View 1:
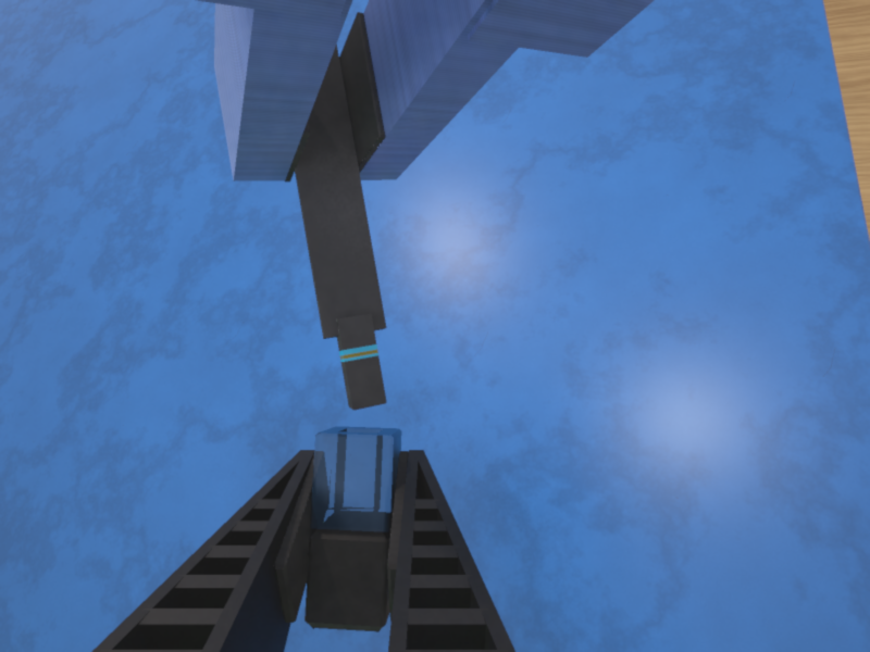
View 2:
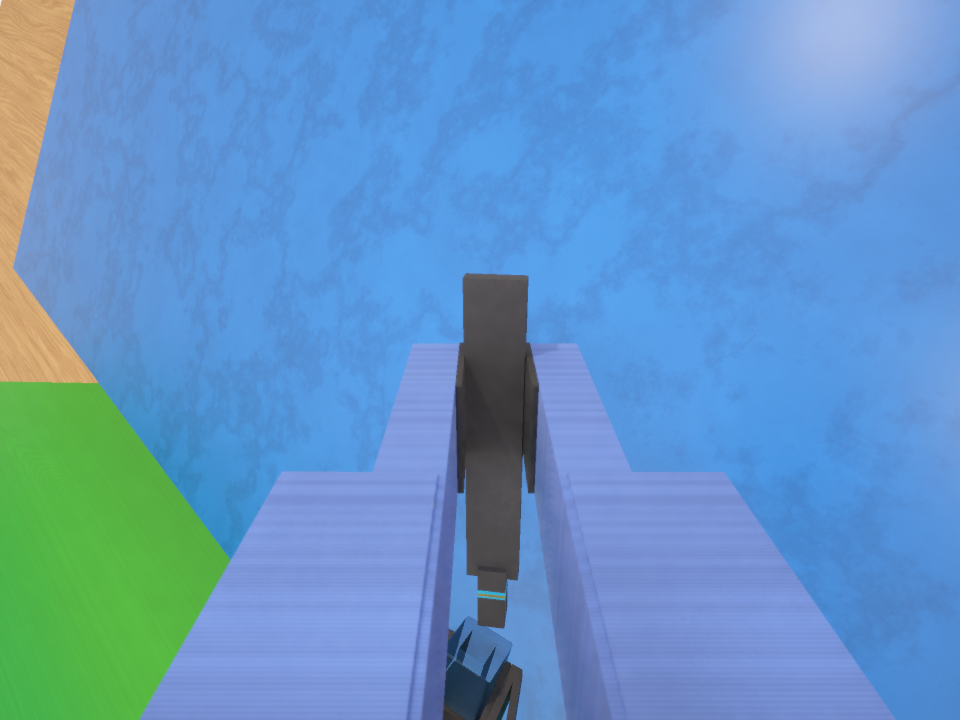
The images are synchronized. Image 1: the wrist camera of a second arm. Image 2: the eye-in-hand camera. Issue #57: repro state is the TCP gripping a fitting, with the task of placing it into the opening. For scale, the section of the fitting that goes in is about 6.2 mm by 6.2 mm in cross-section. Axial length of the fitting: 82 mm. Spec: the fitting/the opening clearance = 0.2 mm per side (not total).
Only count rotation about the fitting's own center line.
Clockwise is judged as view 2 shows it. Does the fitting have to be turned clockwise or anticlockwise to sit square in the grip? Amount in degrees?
8.4° anticlockwise
